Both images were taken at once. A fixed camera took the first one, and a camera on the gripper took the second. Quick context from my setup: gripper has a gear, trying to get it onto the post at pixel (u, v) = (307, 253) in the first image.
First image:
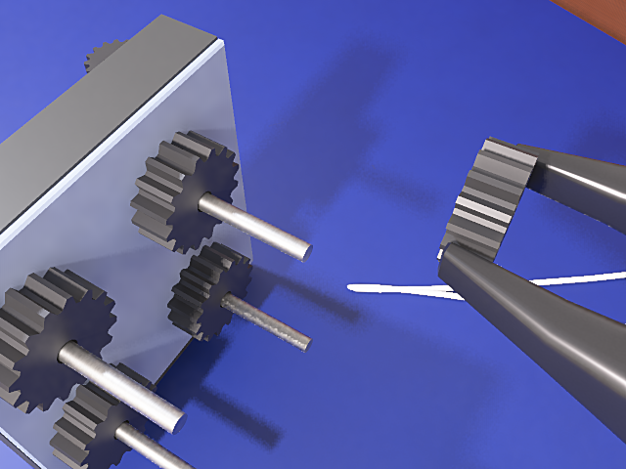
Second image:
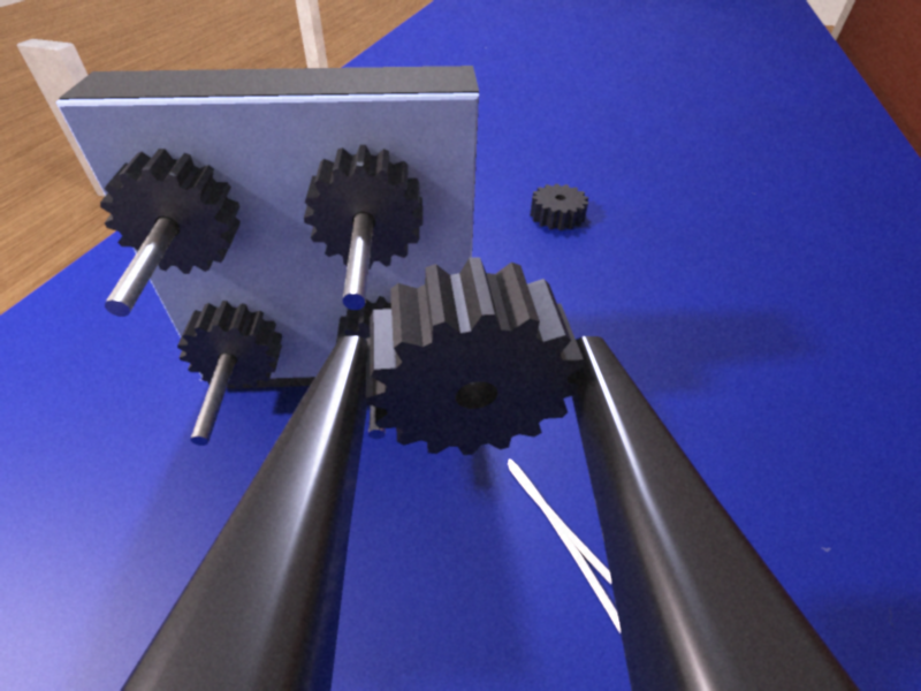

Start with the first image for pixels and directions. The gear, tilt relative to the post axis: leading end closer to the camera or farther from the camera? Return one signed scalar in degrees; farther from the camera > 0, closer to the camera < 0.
-2

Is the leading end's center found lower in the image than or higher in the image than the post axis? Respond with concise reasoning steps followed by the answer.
Leading end at (463, 199), post at (307, 253)
Gap along the axis ≈ 41.3 mm
Pushed straight on, it lands at (354, 152)
Its miss has a component of 111.8 px up in the image
Scale that way ≈ 2.84 px/mm
Offset = 111.8 / 2.84 = 39.4 mm
Final answer: higher

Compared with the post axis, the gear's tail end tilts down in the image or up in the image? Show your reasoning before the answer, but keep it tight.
Leading end at (463, 199)
10 mm back along its center line: (492, 211)
If it were straight, that would be at (492, 212)
The difference has a component of 1.5 px up in the image
At about 3.09 px/mm, that's 1.5 / 3.09 = 0.5 mm
Its tail end leans asin(0.5 / 10) = 3° that way, so its leading end points down in the image
Final answer: up
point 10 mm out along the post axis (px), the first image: (332, 265)
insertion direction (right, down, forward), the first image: [-0.85, -0.42, 0.31]
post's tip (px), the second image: (353, 301)
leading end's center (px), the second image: (465, 338)
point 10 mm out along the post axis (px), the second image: (351, 323)
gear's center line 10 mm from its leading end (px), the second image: (472, 371)
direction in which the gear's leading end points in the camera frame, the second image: [-0.11, -0.72, 0.69]
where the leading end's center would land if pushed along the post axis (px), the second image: (455, 234)

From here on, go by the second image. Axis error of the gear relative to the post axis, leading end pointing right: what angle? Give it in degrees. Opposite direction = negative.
-4

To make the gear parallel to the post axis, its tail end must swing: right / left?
left
